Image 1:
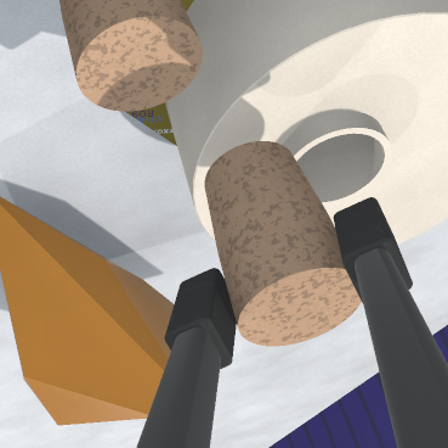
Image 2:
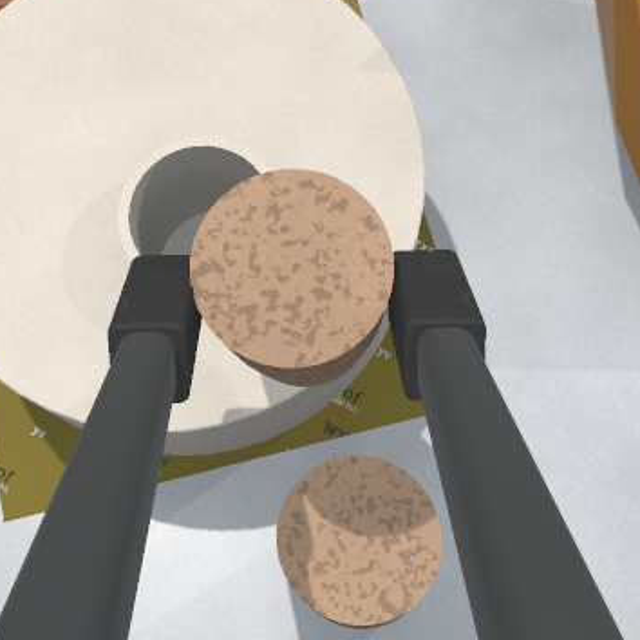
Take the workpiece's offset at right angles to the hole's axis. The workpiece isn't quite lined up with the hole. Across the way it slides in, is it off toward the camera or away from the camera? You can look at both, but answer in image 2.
toward

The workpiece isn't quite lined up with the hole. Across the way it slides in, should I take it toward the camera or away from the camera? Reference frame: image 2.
away

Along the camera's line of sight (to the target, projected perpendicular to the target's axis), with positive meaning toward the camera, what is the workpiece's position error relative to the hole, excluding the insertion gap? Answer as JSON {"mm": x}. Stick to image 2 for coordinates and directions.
{"mm": 24.0}

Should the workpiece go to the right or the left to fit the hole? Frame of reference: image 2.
It should go to the left.

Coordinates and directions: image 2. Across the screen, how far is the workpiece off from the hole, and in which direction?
12.8 mm to the right

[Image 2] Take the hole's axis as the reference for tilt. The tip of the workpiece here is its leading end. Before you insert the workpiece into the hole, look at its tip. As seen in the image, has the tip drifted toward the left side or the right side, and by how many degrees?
The right side, 2 degrees

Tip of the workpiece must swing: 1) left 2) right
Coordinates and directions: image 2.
1
